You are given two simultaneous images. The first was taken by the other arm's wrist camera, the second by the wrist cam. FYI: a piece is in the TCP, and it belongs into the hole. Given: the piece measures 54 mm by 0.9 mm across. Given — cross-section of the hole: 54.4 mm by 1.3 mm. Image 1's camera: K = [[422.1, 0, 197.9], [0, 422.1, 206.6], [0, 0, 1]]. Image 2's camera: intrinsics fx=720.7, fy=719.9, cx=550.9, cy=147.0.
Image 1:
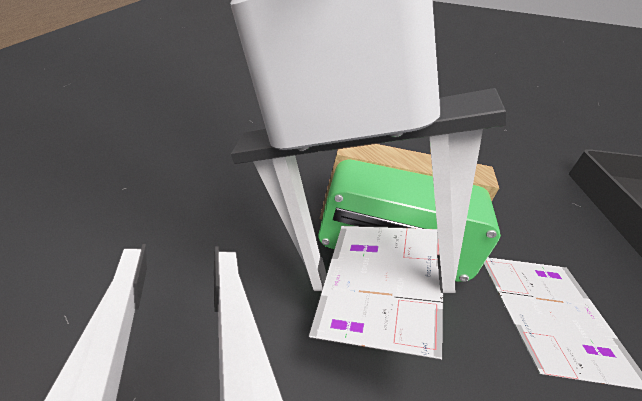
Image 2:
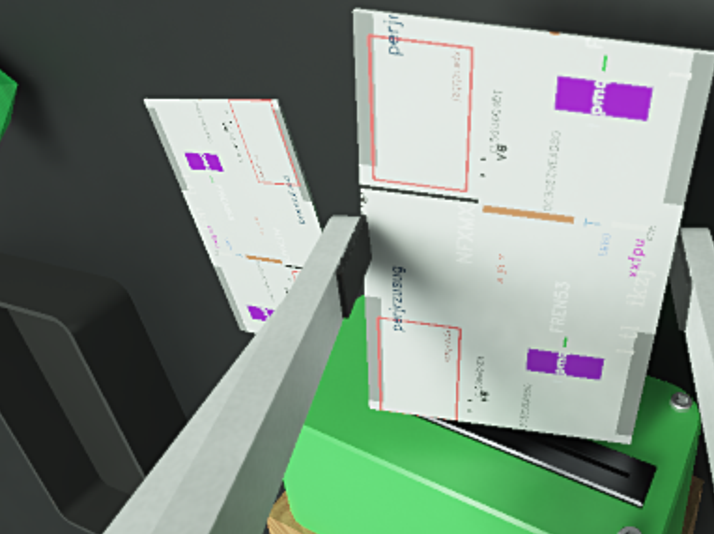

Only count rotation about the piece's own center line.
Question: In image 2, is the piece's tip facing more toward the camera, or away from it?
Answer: away
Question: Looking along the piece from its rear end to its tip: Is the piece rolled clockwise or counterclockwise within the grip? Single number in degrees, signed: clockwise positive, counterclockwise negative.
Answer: 4
